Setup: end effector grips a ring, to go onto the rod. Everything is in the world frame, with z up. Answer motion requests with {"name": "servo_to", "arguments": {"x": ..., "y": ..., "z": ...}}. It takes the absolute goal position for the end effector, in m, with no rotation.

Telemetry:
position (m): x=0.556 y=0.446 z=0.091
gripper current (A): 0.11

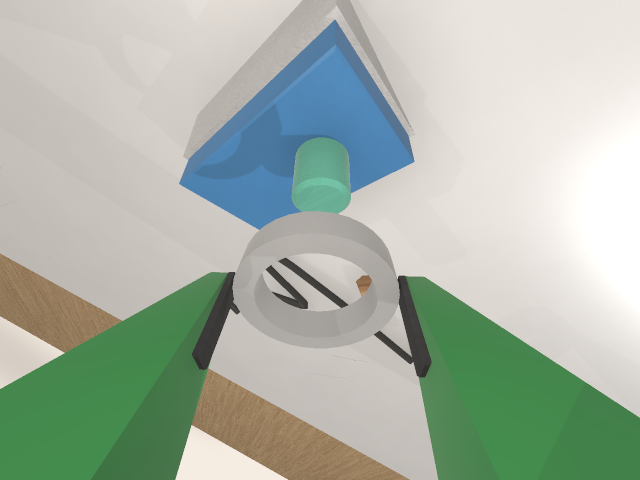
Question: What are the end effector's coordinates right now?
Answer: x=0.556 y=0.446 z=0.091
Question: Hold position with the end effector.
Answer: {"name": "servo_to", "arguments": {"x": 0.556, "y": 0.446, "z": 0.091}}
